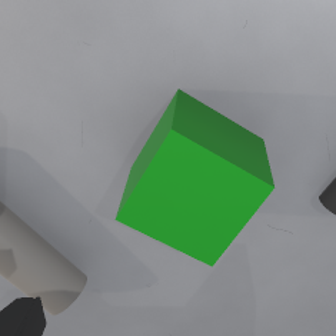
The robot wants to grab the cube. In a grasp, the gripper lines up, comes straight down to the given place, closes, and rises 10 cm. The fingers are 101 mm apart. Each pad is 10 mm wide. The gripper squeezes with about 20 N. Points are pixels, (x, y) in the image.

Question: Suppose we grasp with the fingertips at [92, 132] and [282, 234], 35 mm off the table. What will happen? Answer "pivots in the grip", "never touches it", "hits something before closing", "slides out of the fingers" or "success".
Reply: success
